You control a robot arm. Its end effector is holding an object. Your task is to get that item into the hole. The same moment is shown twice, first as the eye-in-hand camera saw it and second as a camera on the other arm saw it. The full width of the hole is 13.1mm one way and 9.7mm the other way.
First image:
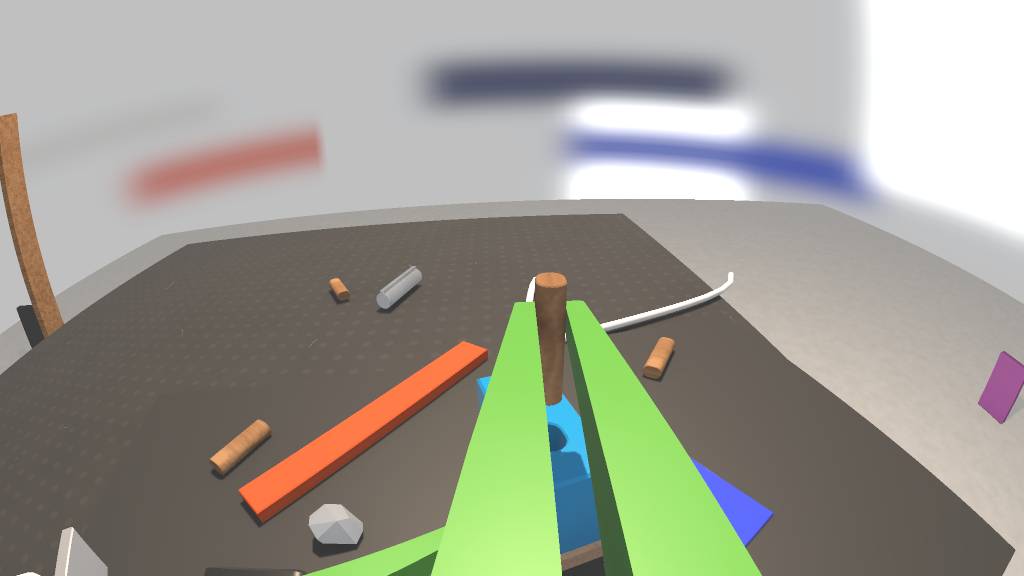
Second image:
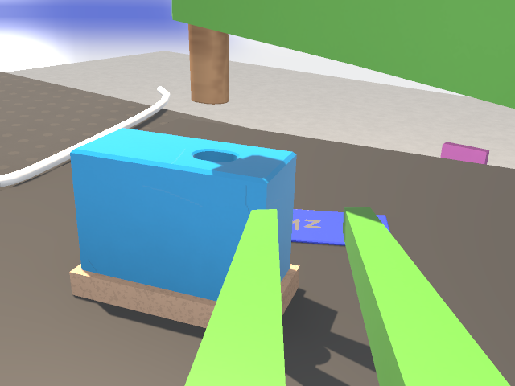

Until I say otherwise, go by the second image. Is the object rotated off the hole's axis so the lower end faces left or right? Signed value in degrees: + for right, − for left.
2
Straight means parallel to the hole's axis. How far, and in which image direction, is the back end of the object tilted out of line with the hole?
2° to the left
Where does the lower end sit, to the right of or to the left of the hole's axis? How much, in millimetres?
left, 1.5 mm
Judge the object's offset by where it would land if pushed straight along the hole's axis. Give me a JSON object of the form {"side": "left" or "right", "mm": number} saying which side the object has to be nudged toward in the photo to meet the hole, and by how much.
{"side": "right", "mm": 1.5}
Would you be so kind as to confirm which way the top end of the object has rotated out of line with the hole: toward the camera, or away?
Away
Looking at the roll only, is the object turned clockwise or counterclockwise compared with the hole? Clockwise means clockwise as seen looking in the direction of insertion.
clockwise
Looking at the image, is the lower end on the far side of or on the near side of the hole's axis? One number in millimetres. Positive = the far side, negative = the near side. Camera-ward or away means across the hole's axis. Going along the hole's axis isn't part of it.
0.5
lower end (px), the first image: (547, 395)
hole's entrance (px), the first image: (549, 436)
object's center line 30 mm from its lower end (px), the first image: (550, 302)
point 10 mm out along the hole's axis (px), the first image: (550, 412)
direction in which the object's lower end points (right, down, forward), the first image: [0.01, 0.94, 0.35]
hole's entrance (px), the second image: (215, 155)
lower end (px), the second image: (210, 101)
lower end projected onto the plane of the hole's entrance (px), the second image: (210, 154)
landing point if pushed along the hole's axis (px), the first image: (547, 433)
